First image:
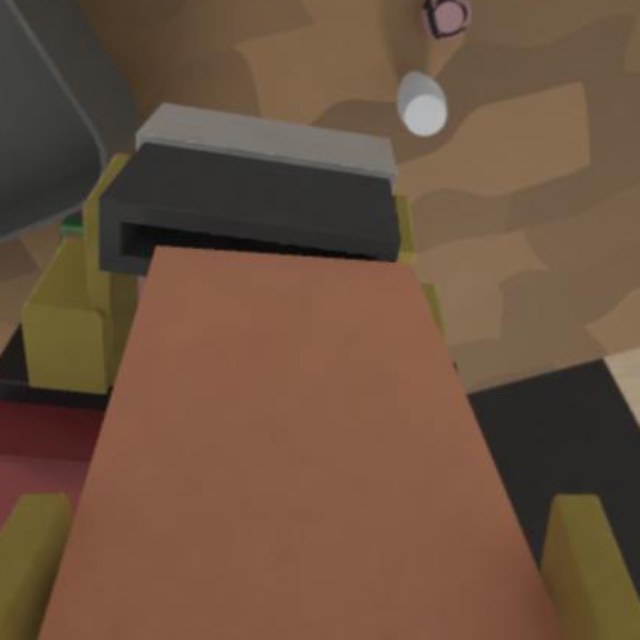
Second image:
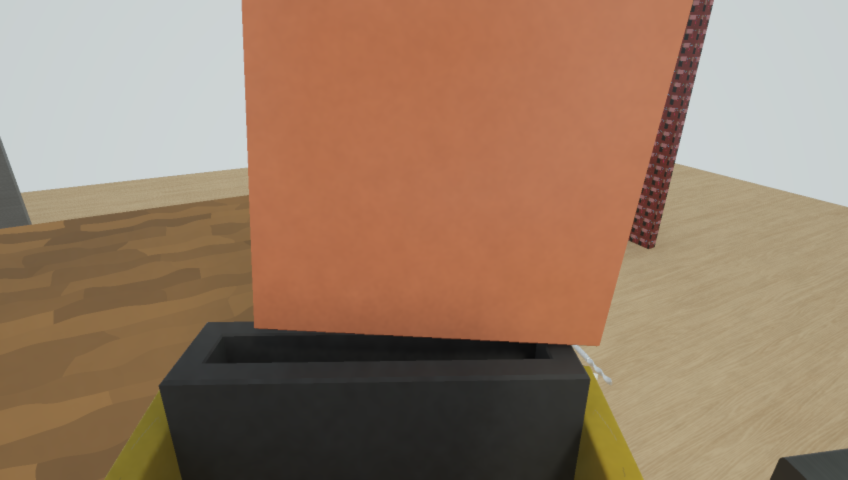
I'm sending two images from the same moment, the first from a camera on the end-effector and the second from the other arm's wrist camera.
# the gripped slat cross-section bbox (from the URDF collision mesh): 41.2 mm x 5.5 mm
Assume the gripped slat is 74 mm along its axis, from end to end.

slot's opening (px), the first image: [250, 256]
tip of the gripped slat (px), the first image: [287, 269]
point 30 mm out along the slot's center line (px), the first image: [225, 357]
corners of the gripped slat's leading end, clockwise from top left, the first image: [156, 245], [411, 263], [406, 291], [156, 276]
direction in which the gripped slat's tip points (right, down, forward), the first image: [-0.15, -0.46, 0.87]
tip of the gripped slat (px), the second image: [430, 326]
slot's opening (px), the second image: [380, 345]
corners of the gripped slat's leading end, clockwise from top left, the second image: [266, 305], [582, 323], [599, 347], [254, 329]
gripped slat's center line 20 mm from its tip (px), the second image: [449, 167]
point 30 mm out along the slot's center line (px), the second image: [372, 97]
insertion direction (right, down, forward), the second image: [-0.01, 0.93, 0.36]
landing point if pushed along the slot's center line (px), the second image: [430, 345]
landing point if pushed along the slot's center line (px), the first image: [288, 262]
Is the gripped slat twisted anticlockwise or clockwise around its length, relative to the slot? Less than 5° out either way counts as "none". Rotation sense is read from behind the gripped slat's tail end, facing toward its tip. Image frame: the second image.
none
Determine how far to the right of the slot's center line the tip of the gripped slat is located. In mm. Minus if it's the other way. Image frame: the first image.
6.3
